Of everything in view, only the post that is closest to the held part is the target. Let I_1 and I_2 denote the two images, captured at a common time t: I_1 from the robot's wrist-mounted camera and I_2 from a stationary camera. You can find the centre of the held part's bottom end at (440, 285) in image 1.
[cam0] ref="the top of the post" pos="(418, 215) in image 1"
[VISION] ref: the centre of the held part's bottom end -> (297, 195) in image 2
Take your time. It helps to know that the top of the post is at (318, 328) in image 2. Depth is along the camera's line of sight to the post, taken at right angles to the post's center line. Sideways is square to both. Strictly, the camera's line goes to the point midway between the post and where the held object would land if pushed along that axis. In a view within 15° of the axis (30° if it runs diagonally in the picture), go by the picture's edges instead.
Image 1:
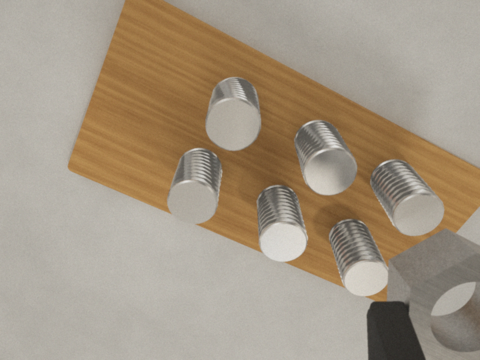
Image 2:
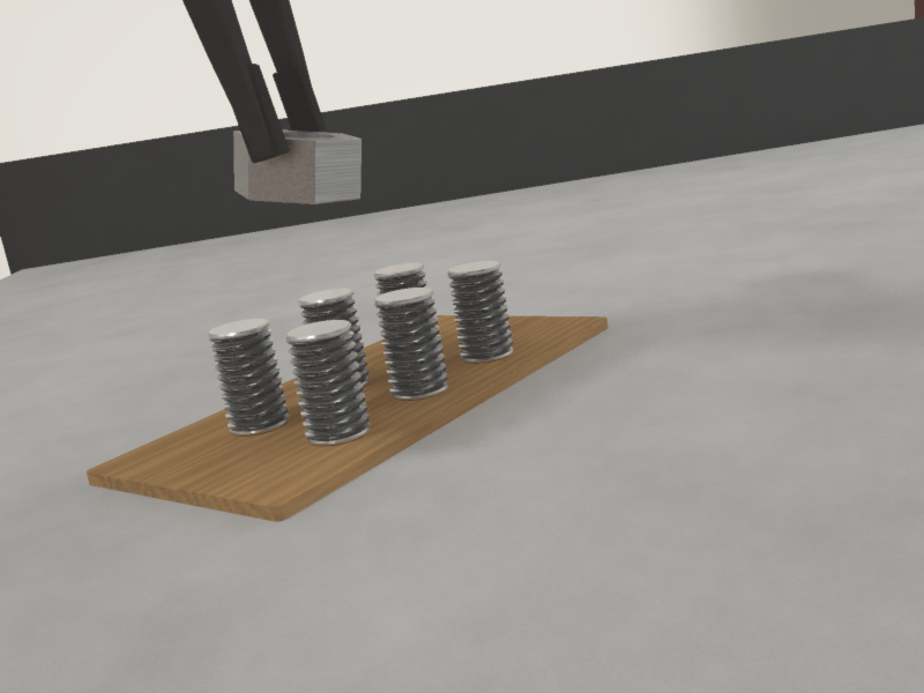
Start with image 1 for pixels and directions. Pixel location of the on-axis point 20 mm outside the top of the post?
(441, 246)
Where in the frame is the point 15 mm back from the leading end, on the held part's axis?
(466, 313)
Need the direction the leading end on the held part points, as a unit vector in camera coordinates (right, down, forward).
[0.01, -0.26, 0.97]
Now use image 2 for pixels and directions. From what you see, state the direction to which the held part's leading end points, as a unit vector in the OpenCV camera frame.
[-0.05, 0.96, 0.28]
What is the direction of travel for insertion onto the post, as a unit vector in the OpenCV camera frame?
[0.15, 0.96, 0.25]
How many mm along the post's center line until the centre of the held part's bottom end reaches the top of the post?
38 mm
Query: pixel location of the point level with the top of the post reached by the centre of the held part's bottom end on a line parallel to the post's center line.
(321, 322)
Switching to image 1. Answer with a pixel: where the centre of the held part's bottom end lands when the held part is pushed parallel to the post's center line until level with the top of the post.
(398, 218)
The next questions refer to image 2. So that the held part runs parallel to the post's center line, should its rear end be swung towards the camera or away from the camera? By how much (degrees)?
away, 3.8°
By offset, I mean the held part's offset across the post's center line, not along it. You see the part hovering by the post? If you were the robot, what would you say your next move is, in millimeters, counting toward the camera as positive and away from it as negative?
+8 mm
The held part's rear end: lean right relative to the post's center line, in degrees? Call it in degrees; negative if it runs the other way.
11.0
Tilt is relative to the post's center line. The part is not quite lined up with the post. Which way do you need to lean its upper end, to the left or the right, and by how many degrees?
To the left, 11.0°
